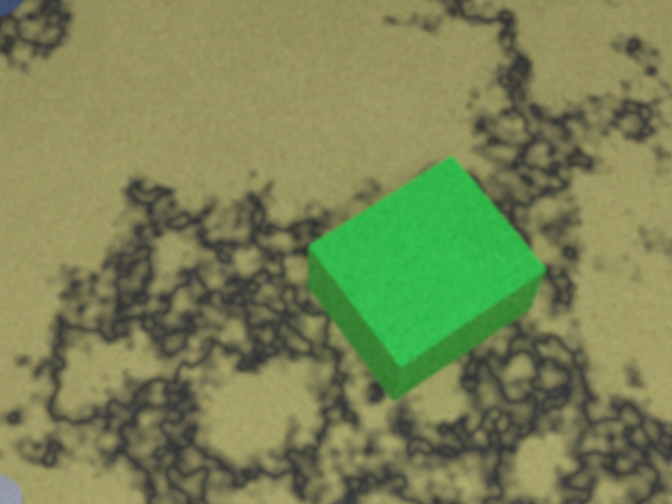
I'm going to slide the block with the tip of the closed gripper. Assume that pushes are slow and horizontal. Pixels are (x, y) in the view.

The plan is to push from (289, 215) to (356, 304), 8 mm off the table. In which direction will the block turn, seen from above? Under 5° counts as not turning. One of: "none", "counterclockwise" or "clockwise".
counterclockwise
